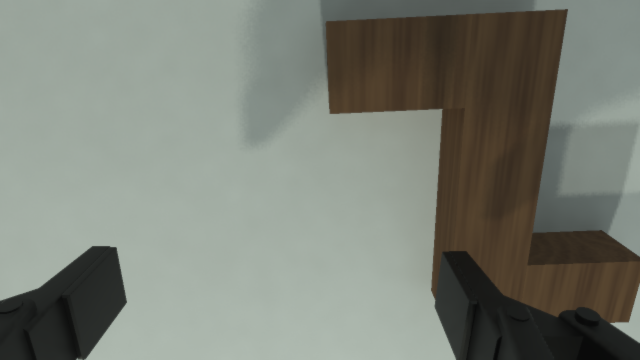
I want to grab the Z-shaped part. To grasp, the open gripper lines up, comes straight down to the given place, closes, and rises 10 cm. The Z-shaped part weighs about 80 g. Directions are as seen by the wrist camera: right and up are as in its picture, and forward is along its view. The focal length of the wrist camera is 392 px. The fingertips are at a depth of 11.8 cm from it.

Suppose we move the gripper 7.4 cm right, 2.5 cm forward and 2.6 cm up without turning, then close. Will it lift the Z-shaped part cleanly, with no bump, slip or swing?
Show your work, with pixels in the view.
Open fingertips: (360, 187) and (621, 190)
Their height above the table: 1.6 cm
Way in: clear.
The fingers overlap it by 0.9 cm from their tips.
Width at the pads: 2.8 cm
Once gripped, the pads press on it head-on.
Weight: about 80 g
Center of mass: (484, 180), 0.2 cm horizontally from the middle of where it's gripped
The pads can hold that.
Answer: Yes.
